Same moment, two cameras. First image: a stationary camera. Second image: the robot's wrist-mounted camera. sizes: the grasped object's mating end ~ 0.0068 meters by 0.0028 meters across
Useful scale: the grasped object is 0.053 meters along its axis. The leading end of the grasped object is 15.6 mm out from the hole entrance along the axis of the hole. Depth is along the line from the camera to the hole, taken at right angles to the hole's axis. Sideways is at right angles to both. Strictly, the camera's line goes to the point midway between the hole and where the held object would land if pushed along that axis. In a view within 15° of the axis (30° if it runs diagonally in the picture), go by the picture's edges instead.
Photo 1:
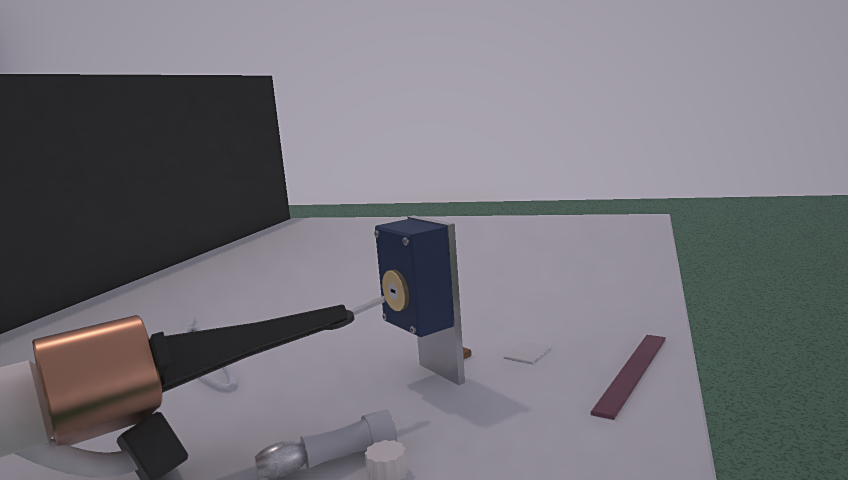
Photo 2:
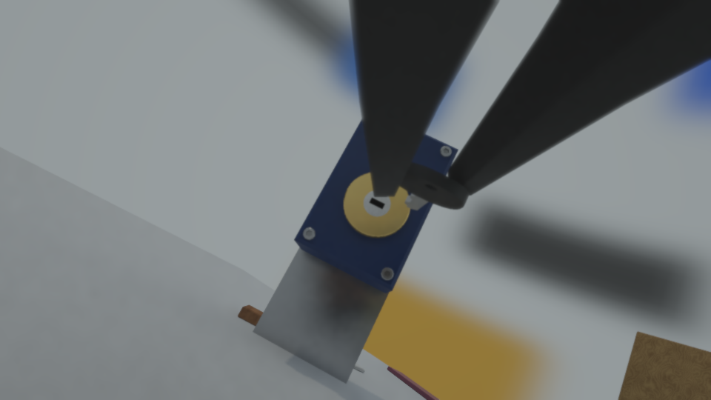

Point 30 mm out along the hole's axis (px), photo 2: (383, 183)
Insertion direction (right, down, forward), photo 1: [0.81, -0.20, 0.55]
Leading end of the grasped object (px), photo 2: (410, 204)
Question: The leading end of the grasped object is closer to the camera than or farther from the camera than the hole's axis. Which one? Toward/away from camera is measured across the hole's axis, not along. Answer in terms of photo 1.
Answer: Closer
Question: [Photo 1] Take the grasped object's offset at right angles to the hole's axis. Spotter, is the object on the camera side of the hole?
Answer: Yes
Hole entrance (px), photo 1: (393, 291)
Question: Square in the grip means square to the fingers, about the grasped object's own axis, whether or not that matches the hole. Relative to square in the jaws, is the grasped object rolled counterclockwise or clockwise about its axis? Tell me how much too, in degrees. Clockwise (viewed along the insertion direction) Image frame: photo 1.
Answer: 28° clockwise
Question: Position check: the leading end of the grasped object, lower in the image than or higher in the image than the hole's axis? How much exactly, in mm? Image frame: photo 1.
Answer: 3.3 mm lower
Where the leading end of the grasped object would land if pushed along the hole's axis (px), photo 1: (402, 293)
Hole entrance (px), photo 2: (377, 203)
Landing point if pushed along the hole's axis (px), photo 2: (404, 213)
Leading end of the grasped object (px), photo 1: (384, 298)
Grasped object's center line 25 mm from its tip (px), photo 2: (420, 195)
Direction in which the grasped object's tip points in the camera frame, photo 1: [0.77, -0.31, 0.55]
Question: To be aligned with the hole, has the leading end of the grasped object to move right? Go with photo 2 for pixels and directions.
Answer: No
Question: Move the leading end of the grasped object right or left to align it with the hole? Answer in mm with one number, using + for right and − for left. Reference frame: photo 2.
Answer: -13.7
